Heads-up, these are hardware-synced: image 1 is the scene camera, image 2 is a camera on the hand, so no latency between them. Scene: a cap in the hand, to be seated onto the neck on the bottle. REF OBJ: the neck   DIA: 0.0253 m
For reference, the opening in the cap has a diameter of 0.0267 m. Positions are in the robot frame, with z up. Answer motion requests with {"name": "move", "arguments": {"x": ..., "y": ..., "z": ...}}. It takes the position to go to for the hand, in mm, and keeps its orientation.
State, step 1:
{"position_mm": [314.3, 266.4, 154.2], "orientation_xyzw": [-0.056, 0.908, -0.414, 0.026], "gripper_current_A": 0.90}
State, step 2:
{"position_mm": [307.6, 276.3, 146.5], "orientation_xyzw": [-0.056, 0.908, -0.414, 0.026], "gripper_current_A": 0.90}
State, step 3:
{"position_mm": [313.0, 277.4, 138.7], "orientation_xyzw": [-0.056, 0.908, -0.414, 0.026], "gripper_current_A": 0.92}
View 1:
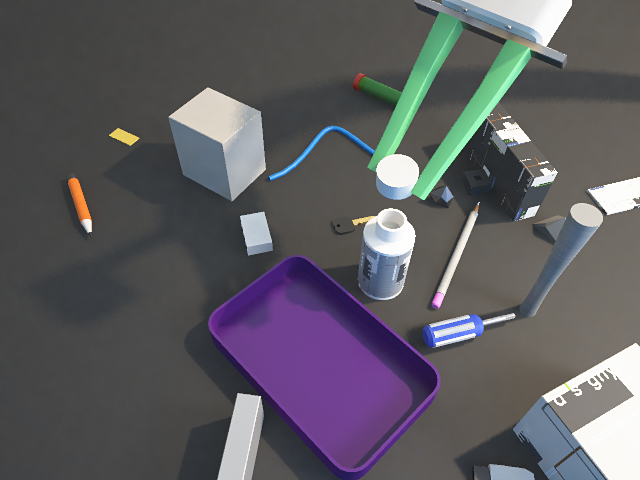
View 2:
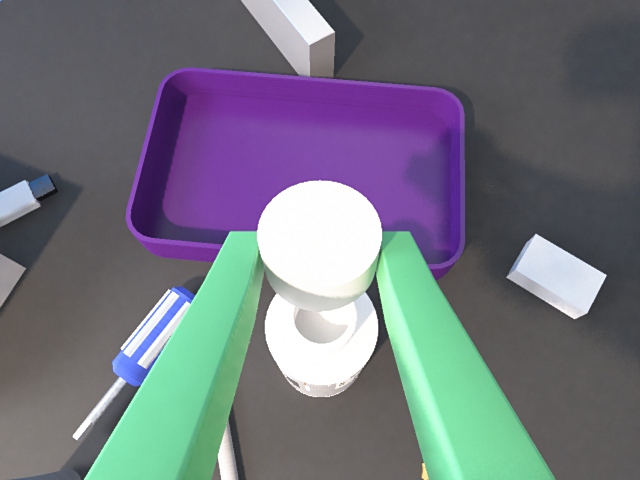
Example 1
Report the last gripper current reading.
0.92 A

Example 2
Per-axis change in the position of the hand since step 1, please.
[-1.3, 11.0, -15.5]

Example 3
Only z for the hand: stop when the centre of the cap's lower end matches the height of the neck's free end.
{"name": "move", "arguments": {"x": 313.0, "y": 277.4, "z": 91.7}}

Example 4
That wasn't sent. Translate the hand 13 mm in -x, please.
{"name": "move", "arguments": {"x": 300.0, "y": 277.4, "z": 138.7}}
